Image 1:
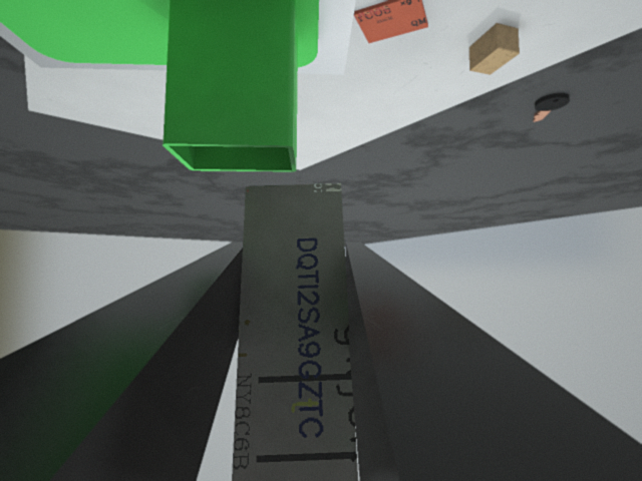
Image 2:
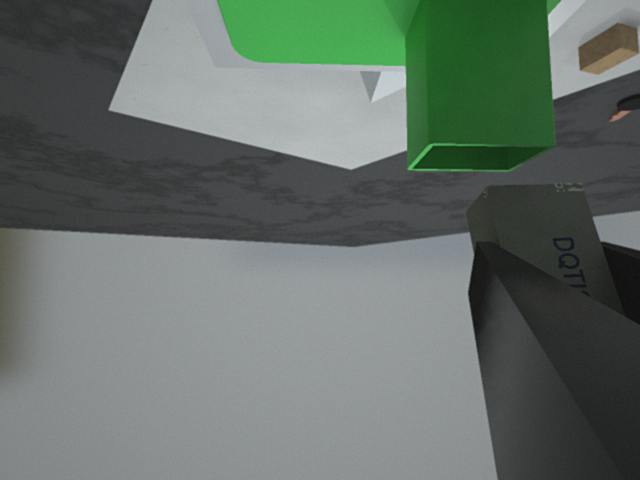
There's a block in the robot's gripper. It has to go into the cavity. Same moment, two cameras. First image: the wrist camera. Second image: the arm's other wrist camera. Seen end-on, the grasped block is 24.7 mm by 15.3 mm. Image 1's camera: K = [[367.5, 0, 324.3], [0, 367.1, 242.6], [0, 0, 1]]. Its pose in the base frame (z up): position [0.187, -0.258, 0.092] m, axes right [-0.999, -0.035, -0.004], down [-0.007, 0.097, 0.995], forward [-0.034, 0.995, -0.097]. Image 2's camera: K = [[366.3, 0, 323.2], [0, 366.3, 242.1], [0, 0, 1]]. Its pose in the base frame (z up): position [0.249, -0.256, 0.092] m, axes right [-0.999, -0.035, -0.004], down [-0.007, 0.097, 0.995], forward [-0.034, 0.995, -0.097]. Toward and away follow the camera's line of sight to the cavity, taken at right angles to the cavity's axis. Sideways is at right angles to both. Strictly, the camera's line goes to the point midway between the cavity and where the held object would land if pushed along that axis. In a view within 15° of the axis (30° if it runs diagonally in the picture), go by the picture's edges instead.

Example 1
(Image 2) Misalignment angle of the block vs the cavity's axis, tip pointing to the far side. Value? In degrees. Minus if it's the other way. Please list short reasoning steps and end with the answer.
If it were straight, the block would be seen about 79° from end-on
It's seen about 67° from end-on
Its tail end leans 79 - 67 = 12° to the near side, so its tip points to the far side
So: 12

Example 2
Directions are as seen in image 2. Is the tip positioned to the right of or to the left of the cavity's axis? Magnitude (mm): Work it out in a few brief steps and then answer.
Tip at (519, 197), cavity at (474, 159)
Gap along the axis ≈ 8.7 mm
Pushed straight in, it lands at (517, 167)
Its miss has a component of 43.0 px right
Scale that way ≈ 4.08 px/mm
Offset = 43.0 / 4.08 = 10.5 mm
So: 10.5 mm right

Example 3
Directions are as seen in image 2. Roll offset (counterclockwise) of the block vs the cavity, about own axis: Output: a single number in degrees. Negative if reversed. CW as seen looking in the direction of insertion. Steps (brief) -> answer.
Across its tip, its midline runs from (475, 198) to (563, 196)
Matched to the cavity, that would run from (475, 198) to (562, 196)
So it's rolled about 2° counterclockwise
So: 2

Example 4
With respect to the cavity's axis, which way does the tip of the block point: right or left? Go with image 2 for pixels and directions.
Left

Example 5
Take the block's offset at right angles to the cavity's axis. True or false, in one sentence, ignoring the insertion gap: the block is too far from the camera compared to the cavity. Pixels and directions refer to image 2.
True, it is too far from the camera.

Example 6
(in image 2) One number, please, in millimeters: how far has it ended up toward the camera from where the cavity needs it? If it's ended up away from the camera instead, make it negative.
-12.8 mm
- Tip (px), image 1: (295, 197)
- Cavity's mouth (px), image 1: (236, 159)
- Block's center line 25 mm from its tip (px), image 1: (296, 285)
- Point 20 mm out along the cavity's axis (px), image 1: (234, 235)
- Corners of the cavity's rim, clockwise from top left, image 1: (168, 145), (287, 147), (292, 170), (193, 169)
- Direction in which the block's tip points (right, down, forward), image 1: [-0.04, -0.93, 0.36]
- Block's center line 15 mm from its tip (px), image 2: (532, 247)
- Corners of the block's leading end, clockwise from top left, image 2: (486, 185), (581, 182), (547, 208), (465, 210)
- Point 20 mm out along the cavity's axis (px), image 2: (477, 234)
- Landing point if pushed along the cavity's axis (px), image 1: (296, 167)

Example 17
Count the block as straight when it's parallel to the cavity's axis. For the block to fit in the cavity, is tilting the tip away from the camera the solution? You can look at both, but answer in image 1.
No

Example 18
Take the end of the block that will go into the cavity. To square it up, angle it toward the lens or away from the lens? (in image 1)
Toward the lens
